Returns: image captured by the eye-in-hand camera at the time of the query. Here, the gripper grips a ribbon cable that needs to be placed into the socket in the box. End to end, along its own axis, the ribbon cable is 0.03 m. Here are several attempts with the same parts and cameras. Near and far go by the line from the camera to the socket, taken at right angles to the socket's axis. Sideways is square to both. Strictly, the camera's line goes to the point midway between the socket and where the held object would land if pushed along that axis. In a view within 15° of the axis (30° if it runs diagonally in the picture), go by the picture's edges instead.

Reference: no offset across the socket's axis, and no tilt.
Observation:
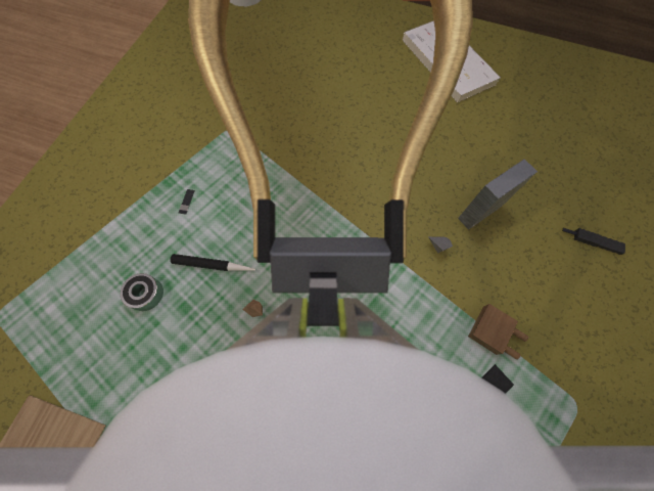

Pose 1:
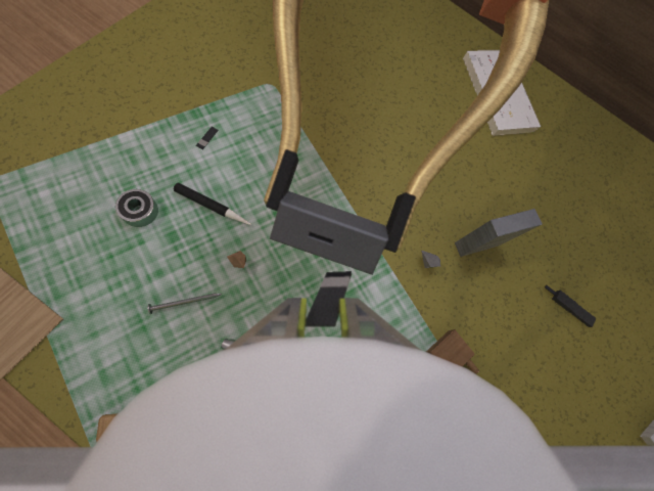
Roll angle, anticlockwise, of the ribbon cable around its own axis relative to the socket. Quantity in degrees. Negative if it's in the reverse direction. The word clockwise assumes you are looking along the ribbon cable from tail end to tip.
27

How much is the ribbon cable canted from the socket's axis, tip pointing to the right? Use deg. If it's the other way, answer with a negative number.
6

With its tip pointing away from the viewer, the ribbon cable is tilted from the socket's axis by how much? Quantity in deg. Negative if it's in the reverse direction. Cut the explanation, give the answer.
-3

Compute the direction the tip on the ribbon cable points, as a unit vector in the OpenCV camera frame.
[0.21, -0.40, 0.89]

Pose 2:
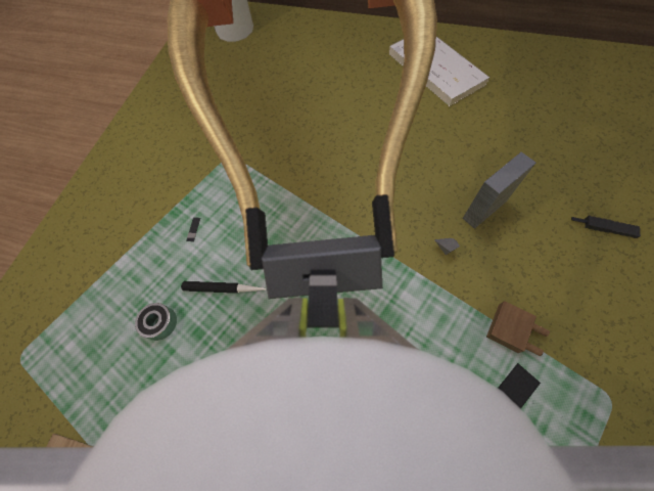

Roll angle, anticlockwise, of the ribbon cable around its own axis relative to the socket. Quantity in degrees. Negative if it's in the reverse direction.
-6

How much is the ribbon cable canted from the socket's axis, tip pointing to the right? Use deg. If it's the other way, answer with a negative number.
-1

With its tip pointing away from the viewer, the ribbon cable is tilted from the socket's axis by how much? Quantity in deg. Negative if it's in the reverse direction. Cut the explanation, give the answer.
-7

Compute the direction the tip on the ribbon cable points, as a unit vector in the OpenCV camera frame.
[-0.01, -0.42, 0.91]

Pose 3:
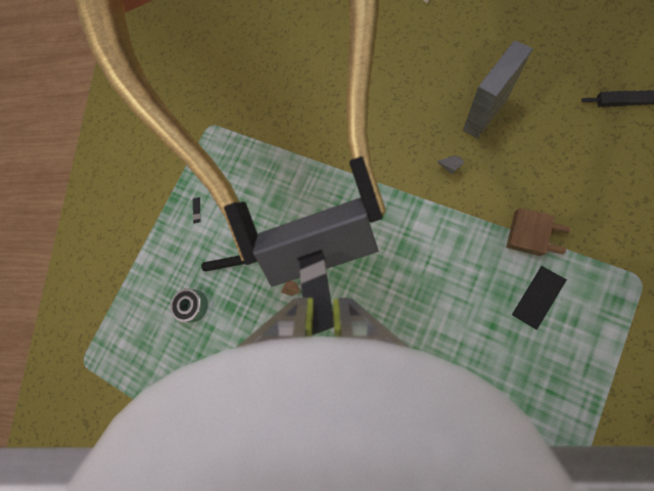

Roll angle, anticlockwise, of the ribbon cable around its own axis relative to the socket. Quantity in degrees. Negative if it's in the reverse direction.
6

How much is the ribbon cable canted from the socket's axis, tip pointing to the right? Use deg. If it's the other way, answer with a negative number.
-4

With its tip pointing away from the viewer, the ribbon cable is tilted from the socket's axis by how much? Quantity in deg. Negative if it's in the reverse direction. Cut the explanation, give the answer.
-12

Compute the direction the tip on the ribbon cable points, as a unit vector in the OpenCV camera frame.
[-0.11, -0.63, 0.76]

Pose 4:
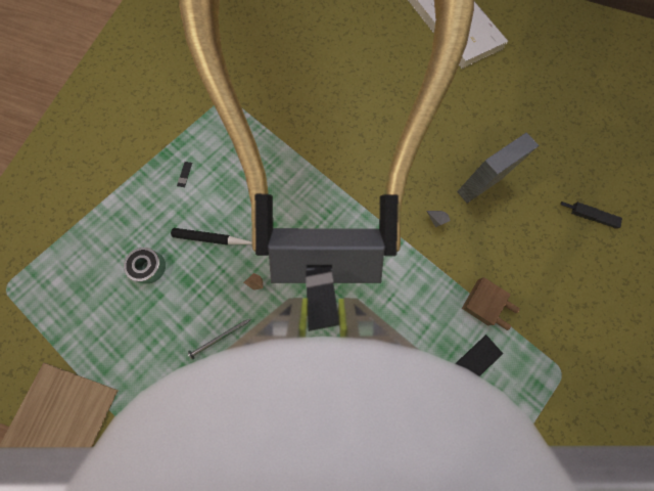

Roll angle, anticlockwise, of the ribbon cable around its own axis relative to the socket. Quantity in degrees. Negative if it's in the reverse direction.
11

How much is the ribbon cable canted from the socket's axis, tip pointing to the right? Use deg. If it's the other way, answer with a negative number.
-4

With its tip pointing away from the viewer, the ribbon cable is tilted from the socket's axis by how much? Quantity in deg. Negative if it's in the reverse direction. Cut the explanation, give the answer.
1

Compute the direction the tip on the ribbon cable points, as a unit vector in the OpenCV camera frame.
[-0.07, -0.45, 0.89]

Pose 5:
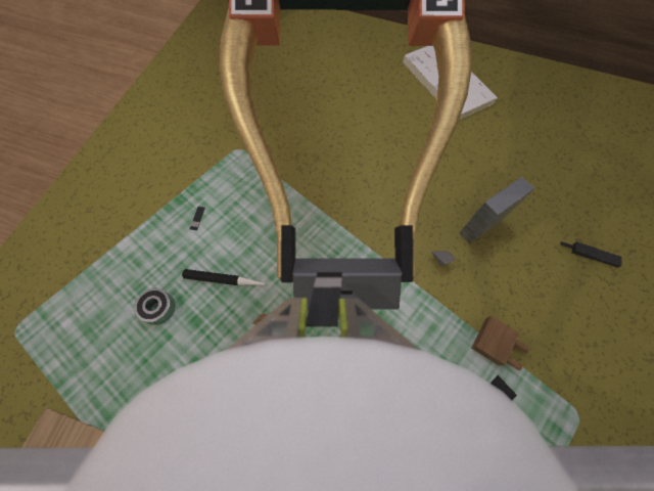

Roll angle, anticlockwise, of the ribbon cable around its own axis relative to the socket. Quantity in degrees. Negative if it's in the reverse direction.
3

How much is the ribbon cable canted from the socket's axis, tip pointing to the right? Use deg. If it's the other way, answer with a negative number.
6

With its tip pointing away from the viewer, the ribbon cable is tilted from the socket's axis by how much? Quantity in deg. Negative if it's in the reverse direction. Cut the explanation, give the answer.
-3

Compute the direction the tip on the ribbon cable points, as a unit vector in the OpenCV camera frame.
[0.08, -0.38, 0.92]

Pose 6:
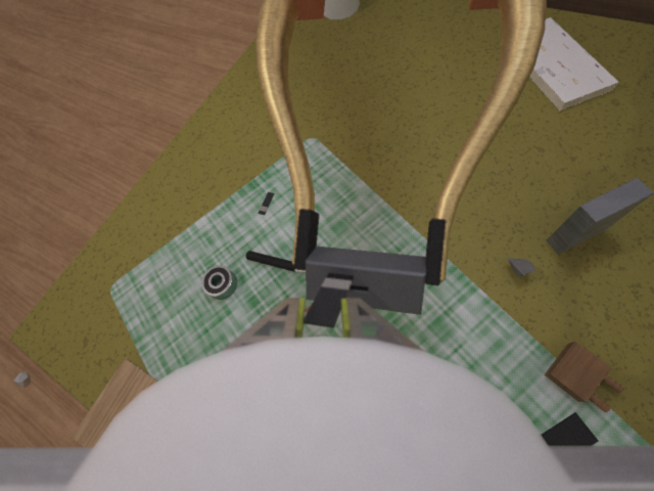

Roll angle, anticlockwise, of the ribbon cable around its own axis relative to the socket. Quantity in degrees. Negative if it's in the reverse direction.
0

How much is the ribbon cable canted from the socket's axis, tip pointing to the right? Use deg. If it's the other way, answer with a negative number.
-1

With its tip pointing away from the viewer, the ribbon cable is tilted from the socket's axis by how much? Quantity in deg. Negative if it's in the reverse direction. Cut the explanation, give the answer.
-1

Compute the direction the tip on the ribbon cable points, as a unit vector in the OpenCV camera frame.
[0.24, -0.36, 0.90]
